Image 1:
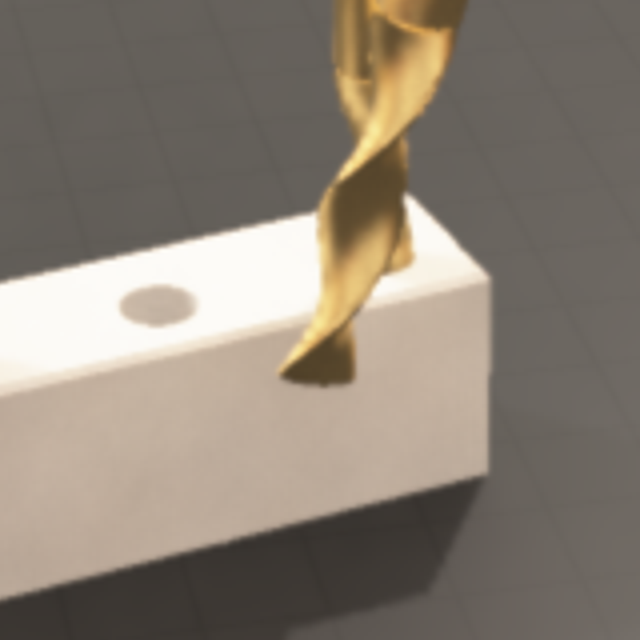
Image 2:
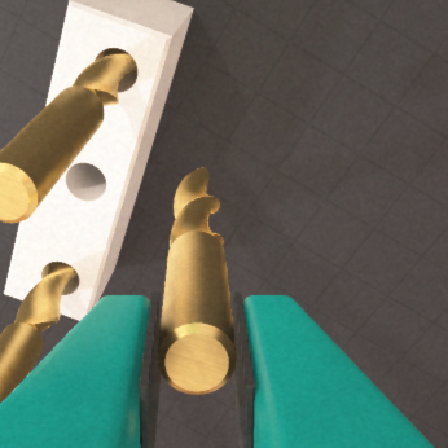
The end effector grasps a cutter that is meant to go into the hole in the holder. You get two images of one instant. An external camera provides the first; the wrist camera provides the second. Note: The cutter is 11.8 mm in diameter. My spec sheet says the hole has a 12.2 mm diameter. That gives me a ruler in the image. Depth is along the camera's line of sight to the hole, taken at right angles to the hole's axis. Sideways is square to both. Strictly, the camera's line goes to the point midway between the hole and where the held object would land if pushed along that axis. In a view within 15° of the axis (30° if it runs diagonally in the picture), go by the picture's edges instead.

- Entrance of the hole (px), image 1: (158, 305)
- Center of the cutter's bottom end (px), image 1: (316, 376)
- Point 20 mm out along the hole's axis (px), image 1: (155, 185)
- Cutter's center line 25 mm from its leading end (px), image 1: (359, 223)
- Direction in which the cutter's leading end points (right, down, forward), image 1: [-0.22, 0.88, 0.41]
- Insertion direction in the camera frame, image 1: [0.02, 0.91, 0.42]
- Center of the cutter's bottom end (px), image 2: (196, 186)
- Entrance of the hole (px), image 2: (85, 182)
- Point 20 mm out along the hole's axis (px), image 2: (64, 213)
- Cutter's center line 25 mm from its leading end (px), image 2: (196, 212)
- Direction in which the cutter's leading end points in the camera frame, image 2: [0.00, -0.29, 0.96]
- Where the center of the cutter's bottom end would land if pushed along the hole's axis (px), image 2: (198, 183)
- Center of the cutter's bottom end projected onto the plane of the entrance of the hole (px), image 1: (316, 390)
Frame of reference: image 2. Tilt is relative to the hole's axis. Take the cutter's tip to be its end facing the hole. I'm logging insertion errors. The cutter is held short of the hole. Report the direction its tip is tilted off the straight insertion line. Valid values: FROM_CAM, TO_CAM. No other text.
FROM_CAM
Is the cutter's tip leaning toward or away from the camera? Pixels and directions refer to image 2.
It's leaning away from the camera.
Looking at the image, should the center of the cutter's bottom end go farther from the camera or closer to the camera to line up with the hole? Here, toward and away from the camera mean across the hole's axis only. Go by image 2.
Farther
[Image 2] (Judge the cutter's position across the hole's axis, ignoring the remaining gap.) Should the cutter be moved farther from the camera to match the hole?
Yes
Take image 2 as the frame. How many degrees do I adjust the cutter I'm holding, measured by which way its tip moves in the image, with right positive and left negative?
3°
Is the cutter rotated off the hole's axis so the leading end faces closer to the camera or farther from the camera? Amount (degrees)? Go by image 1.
0°
